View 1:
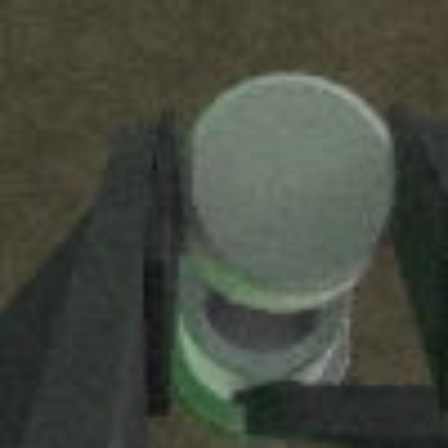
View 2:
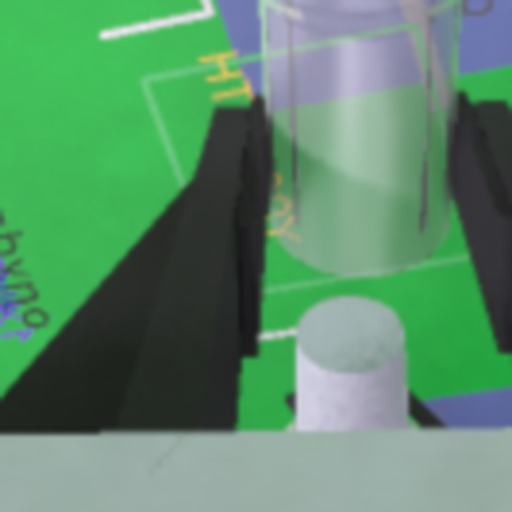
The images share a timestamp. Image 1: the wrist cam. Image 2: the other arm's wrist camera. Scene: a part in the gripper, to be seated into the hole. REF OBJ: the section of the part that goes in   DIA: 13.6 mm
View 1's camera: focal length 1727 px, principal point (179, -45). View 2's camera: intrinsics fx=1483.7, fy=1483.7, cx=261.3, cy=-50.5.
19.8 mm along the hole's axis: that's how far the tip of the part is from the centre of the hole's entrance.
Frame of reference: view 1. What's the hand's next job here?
Swing the part's back end 4° to the left, pivoting on its tip. Shift the part 1.0 mm to the right and 1.2 mm toward the bottom of the picture. Then slide it straight in.
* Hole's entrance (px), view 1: (264, 288)
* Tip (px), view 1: (259, 243)
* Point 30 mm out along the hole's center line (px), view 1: (273, 236)
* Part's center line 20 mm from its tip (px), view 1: (279, 204)
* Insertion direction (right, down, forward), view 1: [0.02, 0.35, 0.94]
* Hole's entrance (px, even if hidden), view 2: (360, 214)
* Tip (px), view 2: (349, 334)
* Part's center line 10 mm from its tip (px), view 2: (351, 396)
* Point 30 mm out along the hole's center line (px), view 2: (360, 399)
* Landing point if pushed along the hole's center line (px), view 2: (348, 208)
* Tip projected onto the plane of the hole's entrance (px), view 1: (254, 277)
